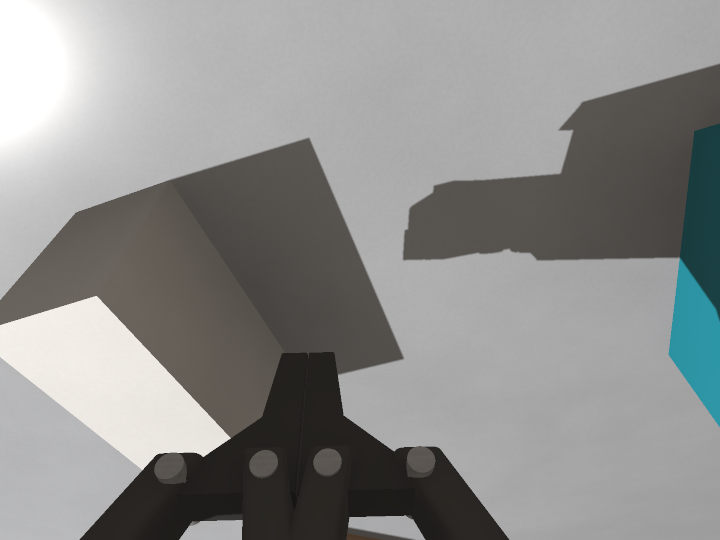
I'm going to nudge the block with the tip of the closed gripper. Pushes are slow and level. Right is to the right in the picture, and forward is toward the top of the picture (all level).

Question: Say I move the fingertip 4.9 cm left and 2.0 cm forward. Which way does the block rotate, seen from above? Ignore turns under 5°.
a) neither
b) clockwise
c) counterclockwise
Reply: c

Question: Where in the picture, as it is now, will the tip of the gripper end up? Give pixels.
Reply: (35, 300)

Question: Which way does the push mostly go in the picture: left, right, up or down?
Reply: left

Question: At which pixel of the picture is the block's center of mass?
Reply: (186, 361)

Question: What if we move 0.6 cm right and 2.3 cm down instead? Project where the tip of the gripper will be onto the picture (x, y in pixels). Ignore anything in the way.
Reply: (339, 296)
